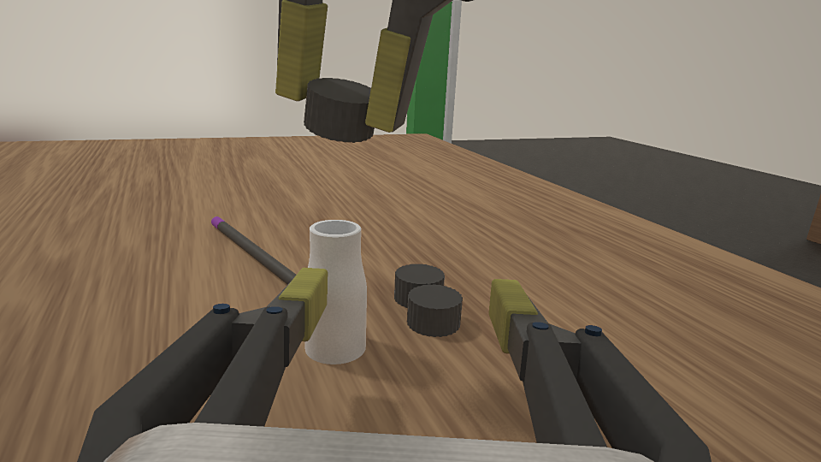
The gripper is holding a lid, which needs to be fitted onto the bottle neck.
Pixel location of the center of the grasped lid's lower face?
(339, 127)
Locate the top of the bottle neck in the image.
(335, 227)
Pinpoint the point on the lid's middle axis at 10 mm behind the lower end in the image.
(342, 102)
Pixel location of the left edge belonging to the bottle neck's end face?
(310, 227)
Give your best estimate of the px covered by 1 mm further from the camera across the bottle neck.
0.8
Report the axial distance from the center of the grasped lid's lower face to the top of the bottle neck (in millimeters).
41
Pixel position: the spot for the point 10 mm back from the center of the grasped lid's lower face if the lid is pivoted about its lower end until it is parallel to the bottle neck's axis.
(339, 100)
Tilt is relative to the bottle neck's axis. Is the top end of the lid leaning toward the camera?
Yes
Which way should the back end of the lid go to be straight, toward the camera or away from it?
Away from the camera, by 13°.
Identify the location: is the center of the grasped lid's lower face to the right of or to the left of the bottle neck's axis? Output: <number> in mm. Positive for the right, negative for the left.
+1
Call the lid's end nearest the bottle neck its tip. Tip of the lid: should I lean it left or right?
Right.
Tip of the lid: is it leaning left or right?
Left.
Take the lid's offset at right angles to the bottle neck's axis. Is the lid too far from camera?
No
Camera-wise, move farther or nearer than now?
Farther
